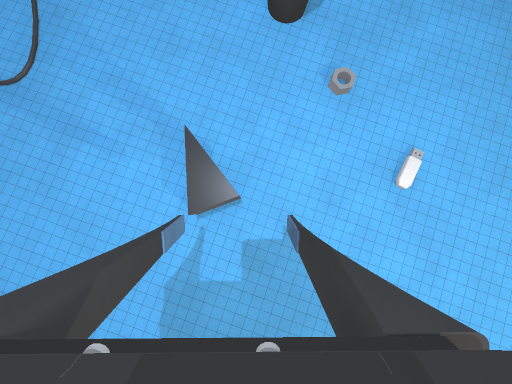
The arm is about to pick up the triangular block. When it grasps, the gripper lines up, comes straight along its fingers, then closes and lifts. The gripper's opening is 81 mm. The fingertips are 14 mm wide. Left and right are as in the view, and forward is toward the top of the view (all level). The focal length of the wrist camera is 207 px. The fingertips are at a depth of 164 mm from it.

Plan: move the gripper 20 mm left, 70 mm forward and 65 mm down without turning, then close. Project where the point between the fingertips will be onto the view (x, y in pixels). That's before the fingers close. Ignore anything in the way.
(223, 157)

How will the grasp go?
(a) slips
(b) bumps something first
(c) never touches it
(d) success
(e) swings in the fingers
d
